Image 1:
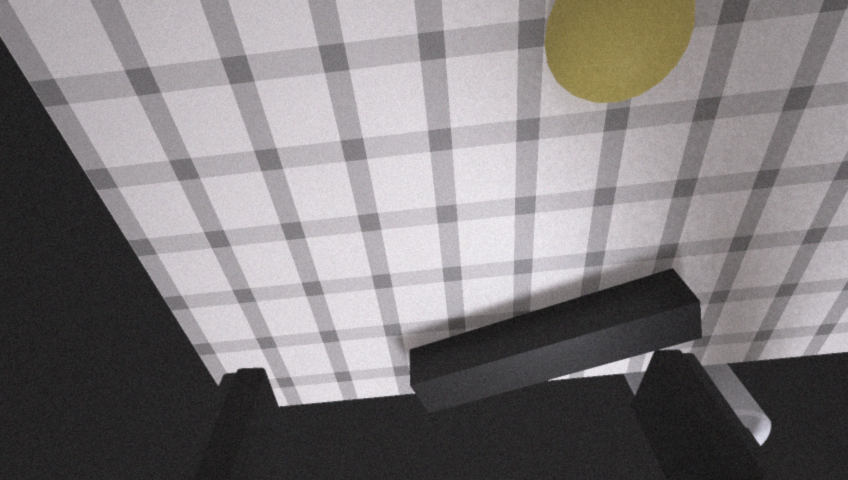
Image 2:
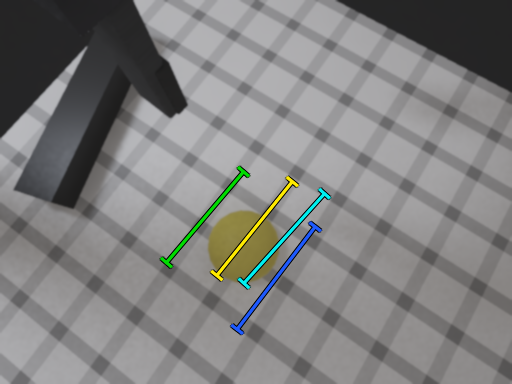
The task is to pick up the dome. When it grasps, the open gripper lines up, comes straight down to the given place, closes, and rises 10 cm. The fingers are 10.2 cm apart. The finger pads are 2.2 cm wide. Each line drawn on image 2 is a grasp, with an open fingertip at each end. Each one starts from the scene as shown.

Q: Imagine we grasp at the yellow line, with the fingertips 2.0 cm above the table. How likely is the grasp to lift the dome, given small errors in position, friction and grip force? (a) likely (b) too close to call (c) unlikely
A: c

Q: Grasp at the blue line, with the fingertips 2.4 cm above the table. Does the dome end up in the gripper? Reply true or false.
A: false

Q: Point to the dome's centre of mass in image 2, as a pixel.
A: (243, 244)
